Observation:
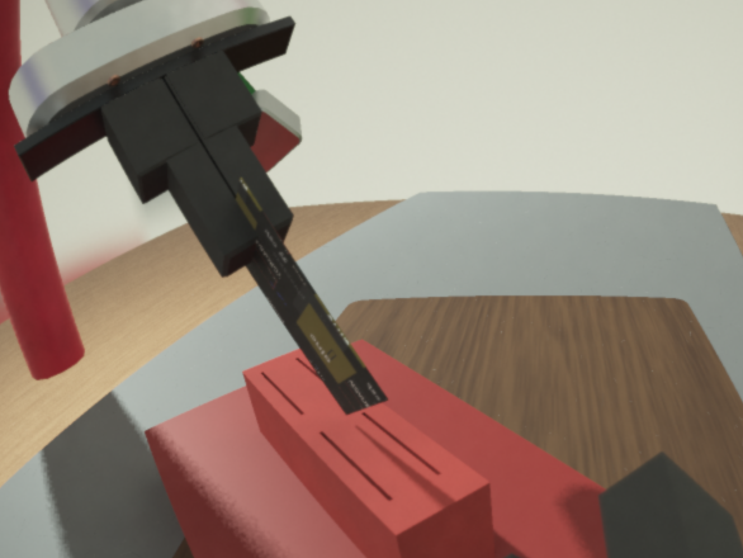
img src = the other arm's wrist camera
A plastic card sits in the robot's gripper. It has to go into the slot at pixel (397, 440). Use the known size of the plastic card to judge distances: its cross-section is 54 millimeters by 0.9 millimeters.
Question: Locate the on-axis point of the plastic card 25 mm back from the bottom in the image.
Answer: (324, 350)
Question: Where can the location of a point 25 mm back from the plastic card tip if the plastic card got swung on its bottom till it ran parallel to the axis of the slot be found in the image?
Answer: (353, 345)
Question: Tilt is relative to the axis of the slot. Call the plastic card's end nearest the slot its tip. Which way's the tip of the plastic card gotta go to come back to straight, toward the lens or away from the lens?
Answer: Away
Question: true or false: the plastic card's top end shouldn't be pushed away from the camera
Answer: true
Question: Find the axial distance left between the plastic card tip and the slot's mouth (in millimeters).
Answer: 17.1
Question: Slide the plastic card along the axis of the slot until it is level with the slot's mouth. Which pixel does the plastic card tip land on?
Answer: (372, 448)
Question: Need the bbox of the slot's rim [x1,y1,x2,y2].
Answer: [361, 412, 440, 474]
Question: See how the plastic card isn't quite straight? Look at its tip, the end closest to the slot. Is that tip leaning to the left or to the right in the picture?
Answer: Right
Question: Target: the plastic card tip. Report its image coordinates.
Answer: (364, 408)
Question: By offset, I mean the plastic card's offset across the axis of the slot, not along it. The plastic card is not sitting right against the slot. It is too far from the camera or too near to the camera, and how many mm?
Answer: Too near to the camera, by 1.5 mm.
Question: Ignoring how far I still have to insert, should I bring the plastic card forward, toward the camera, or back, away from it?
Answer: I should bring it back.
